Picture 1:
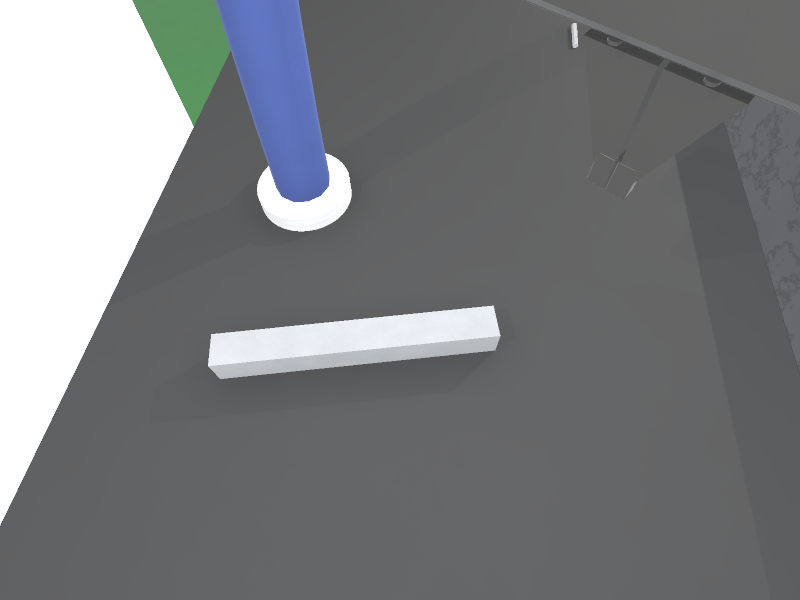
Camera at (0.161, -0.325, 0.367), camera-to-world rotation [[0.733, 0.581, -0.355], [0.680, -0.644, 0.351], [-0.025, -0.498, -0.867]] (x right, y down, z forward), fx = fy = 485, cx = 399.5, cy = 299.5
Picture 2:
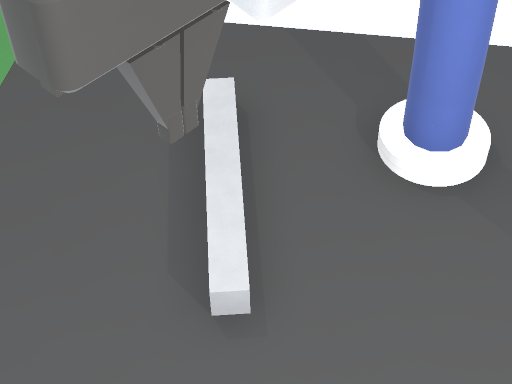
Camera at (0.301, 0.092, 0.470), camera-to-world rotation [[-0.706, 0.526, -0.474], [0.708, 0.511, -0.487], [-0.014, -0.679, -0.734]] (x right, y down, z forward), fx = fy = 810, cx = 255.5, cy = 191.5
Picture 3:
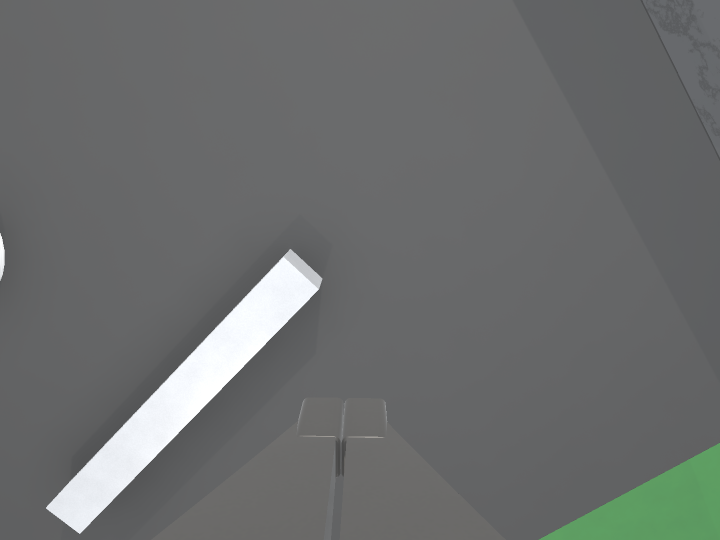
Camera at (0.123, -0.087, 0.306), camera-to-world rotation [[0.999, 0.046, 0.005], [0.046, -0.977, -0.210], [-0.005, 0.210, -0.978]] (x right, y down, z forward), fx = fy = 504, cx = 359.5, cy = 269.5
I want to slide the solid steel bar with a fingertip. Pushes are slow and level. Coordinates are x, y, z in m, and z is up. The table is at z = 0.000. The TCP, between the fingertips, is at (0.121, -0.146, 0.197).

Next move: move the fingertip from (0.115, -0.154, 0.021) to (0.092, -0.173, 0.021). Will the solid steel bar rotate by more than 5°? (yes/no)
no
